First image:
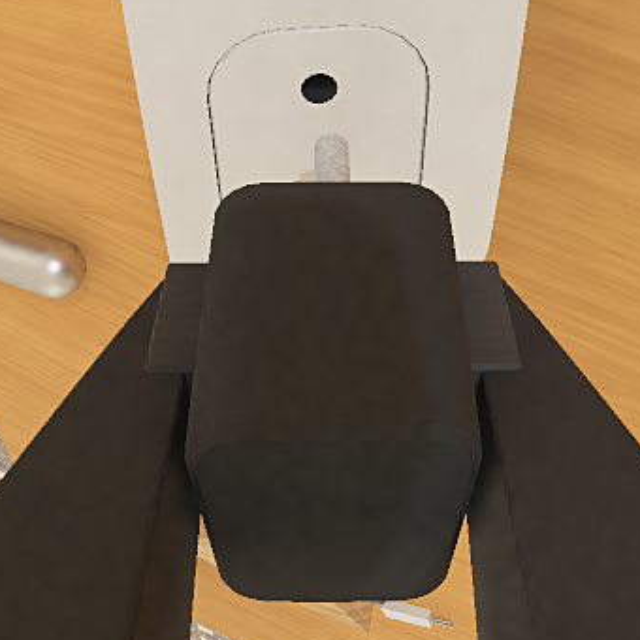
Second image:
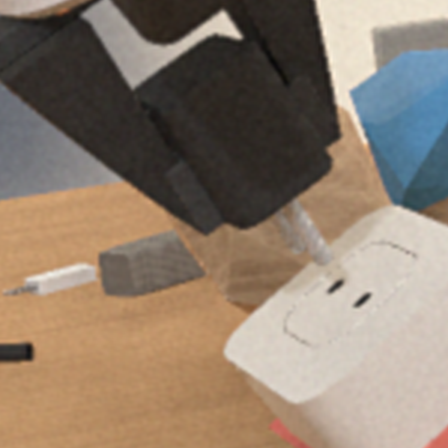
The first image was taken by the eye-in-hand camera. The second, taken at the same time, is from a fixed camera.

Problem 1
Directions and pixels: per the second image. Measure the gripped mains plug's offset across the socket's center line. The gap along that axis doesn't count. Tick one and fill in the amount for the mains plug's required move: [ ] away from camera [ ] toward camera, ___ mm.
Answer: Toward camera, 0.8 mm
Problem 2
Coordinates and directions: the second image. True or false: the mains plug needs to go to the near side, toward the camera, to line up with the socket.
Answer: True
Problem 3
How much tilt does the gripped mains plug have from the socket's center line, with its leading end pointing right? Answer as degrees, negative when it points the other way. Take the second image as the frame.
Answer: -5
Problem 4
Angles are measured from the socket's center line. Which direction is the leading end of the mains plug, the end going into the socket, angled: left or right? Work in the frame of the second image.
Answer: left
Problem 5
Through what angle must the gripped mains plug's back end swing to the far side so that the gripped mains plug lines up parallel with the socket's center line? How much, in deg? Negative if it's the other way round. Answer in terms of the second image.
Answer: -1
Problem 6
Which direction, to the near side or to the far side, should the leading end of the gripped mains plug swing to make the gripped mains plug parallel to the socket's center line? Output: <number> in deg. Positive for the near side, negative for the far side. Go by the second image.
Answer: -1
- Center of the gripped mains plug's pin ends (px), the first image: (332, 199)
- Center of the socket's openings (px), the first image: (320, 143)
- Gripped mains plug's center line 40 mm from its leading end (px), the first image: (333, 455)
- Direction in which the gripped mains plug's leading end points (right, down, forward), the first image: [0.01, -0.76, 0.65]
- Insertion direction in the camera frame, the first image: [-0.08, -0.75, 0.65]
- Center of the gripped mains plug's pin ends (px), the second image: (313, 255)
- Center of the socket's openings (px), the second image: (348, 293)
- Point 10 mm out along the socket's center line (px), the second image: (321, 259)
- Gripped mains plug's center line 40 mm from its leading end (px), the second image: (213, 106)
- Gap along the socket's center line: 0.0117 m
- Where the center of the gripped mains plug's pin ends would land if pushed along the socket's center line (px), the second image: (345, 294)
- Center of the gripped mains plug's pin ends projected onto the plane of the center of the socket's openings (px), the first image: (324, 147)
